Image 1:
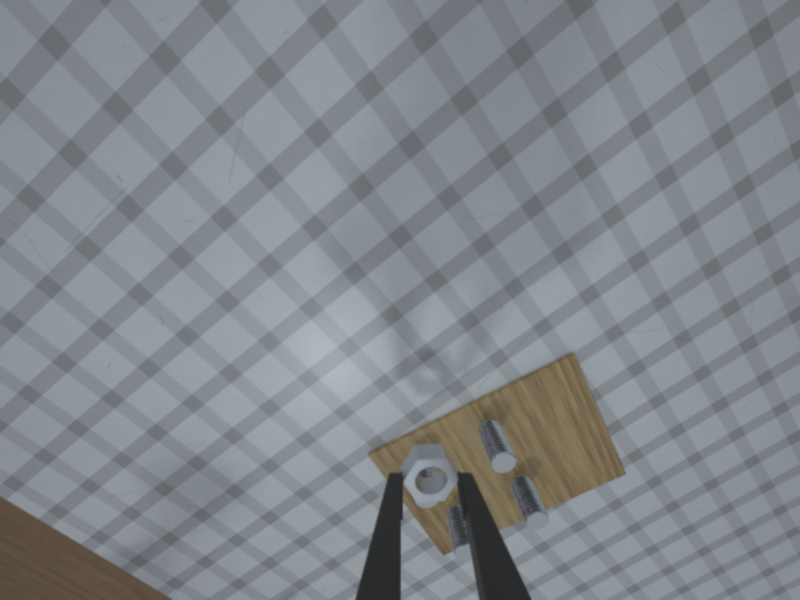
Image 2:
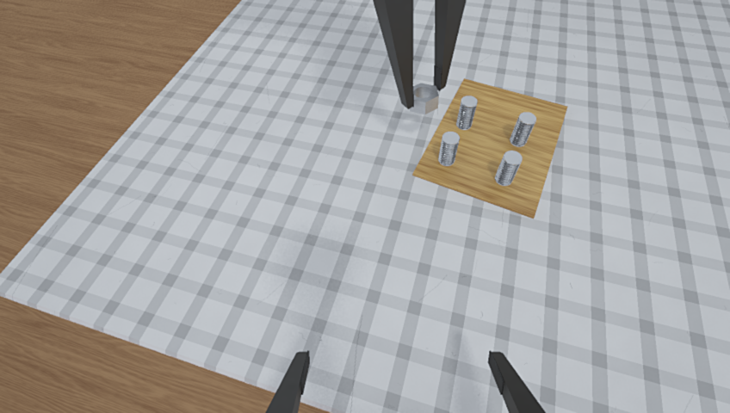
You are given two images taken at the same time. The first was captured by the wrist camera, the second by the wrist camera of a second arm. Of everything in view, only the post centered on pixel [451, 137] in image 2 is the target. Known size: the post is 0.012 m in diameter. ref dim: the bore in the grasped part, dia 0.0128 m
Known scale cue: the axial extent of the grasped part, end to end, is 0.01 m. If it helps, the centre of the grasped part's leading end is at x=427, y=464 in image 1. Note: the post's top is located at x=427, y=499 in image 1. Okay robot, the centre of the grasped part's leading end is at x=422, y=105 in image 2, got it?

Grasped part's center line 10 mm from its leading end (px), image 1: x=431, y=480
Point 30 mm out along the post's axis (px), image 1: x=437, y=560
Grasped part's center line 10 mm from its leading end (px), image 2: x=423, y=92
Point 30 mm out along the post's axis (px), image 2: x=457, y=103
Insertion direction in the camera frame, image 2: [0.04, 0.54, 0.84]
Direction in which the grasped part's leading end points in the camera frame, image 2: [0.09, 0.62, 0.78]
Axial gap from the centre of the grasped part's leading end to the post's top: 9 mm
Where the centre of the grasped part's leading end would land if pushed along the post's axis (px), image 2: x=421, y=114
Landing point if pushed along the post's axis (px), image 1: x=424, y=449
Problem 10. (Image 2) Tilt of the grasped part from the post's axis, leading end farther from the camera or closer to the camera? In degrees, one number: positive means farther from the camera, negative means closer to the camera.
-5
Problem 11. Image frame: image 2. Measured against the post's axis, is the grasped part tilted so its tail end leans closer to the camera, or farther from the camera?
Farther
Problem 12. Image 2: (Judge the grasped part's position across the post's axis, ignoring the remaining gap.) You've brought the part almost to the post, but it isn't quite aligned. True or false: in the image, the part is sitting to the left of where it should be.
True
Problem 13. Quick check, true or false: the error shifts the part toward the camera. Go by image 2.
False
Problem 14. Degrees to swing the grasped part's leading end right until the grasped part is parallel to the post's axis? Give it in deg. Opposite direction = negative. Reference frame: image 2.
-4
